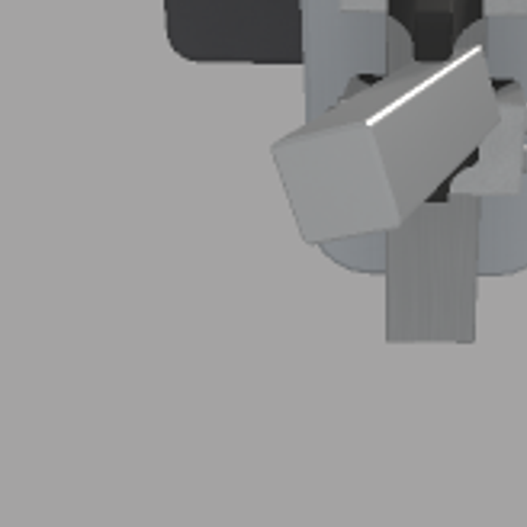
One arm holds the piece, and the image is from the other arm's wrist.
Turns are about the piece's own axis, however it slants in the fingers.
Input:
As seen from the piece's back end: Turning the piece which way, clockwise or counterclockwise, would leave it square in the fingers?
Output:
counterclockwise
